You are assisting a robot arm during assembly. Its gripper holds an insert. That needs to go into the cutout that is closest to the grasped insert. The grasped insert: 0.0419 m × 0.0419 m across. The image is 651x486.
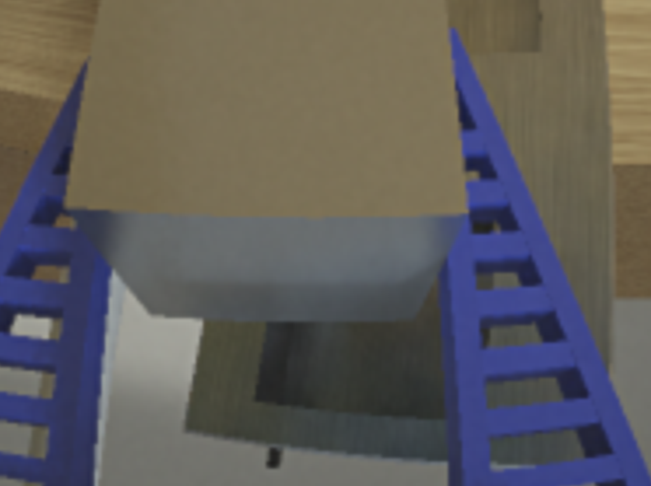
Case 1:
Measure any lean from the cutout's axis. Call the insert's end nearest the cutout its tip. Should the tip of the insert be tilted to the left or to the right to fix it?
The tip should be tilted to the right.
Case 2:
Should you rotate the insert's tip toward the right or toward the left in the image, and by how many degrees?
Toward the right, 14°
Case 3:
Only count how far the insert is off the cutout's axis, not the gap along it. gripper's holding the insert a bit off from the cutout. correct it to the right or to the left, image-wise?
to the right
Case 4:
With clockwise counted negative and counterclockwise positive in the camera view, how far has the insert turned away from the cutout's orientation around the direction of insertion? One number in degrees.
+8°
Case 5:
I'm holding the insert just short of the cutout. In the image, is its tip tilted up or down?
Down
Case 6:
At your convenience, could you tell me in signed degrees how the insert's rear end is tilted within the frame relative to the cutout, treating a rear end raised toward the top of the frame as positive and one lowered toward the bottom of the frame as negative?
+2°
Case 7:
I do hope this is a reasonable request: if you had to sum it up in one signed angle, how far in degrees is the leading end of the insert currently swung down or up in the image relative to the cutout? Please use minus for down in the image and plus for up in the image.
-2°
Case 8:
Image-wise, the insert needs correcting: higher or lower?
Lower
